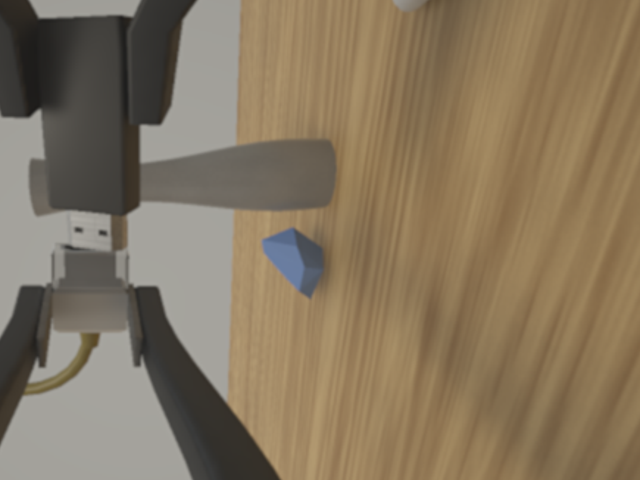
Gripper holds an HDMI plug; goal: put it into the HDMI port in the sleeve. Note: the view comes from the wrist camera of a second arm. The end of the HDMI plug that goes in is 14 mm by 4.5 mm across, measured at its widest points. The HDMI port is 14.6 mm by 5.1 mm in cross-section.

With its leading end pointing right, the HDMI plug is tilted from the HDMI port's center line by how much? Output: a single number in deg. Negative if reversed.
3
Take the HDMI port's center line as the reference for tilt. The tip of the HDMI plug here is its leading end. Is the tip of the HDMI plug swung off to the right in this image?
Yes.
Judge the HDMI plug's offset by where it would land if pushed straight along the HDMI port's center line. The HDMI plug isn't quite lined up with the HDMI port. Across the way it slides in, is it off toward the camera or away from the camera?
toward
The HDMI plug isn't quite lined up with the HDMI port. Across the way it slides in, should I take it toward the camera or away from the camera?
away
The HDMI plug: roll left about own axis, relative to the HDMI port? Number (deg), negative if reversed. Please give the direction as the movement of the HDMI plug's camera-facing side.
28
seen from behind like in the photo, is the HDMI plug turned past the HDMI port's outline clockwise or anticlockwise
clockwise
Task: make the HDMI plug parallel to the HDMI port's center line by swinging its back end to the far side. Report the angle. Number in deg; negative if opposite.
4
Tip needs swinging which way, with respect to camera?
Toward the camera.
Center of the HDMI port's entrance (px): x=90, y=248
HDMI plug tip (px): x=96, y=246
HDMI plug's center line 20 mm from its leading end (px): x=92, y=157
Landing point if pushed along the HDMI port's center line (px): x=95, y=276
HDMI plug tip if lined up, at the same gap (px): x=90, y=222
